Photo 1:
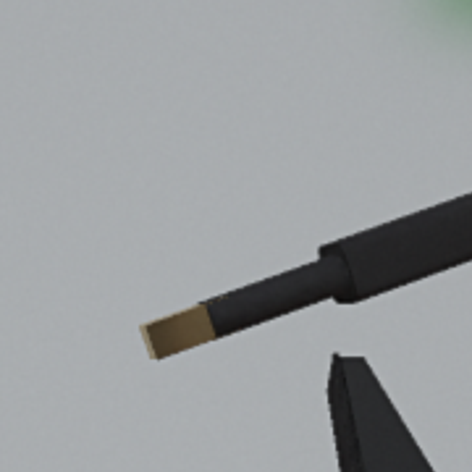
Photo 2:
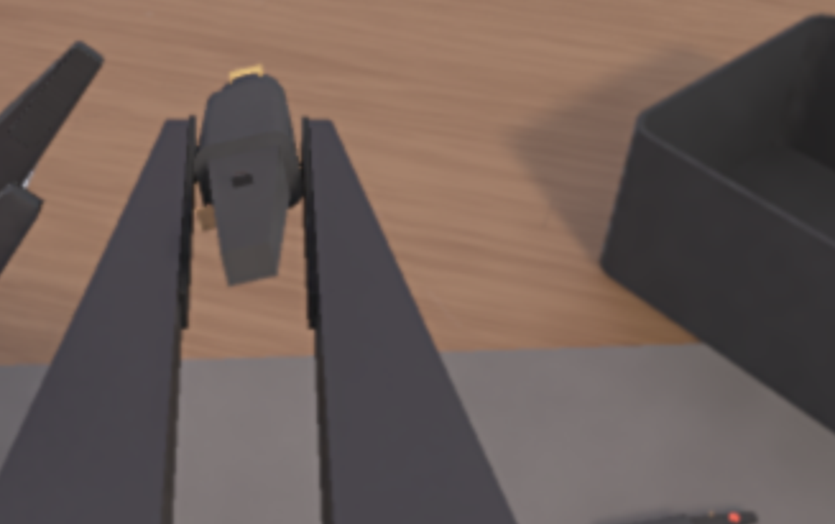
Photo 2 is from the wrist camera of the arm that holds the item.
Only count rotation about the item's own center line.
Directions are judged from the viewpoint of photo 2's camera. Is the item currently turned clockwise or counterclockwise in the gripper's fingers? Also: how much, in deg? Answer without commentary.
counterclockwise, 13°
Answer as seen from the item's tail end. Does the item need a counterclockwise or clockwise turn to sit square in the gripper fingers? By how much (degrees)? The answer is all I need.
clockwise, 13°
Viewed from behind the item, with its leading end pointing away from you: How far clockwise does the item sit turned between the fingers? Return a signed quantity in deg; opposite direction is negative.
-13
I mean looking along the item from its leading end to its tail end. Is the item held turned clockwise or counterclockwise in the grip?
clockwise
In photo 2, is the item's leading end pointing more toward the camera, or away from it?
away
